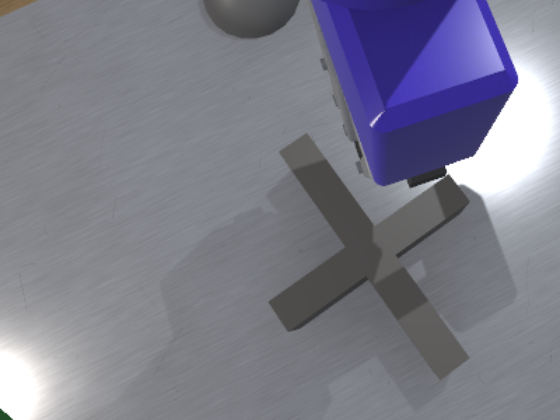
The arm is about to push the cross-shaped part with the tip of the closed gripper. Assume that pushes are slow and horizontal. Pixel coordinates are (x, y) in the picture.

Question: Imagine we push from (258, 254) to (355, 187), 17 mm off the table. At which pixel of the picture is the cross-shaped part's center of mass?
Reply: (371, 254)

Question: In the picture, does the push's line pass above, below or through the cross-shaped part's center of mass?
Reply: Above it

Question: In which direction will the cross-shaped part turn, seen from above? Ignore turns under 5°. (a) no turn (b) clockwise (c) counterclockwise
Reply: b
